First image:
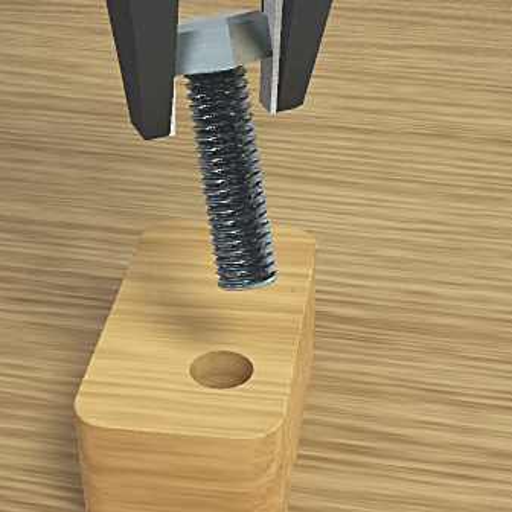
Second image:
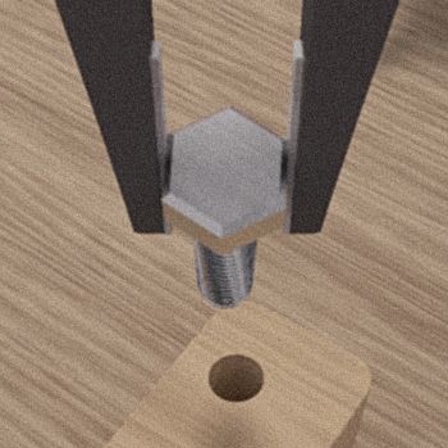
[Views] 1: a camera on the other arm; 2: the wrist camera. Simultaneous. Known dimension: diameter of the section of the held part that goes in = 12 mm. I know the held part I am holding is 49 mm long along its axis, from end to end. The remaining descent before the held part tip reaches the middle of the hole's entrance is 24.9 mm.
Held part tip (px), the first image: (248, 282)
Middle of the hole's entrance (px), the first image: (221, 369)
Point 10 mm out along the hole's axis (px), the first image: (220, 329)
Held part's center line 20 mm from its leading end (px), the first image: (231, 178)
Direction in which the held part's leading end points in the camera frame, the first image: [0.15, 0.92, 0.36]
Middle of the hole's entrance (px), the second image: (236, 378)
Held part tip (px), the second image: (224, 282)
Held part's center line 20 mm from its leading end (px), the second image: (225, 243)
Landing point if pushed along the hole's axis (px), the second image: (225, 350)
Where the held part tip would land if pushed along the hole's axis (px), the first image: (248, 386)
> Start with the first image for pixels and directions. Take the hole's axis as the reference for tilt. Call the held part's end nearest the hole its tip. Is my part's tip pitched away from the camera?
No.
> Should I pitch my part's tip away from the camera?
Yes.
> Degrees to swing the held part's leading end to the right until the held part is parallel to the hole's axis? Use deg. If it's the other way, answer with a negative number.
-8
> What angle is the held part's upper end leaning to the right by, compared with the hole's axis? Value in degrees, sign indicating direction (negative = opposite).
-8
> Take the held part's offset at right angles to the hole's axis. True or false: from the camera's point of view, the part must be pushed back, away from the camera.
True
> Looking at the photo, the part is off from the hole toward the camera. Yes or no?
Yes
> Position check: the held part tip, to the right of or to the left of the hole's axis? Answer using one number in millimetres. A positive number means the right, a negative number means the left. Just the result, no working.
+5.5
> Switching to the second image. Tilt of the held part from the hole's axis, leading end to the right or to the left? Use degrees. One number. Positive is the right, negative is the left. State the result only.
-1
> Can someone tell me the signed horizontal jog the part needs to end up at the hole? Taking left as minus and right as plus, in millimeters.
+2.6 mm
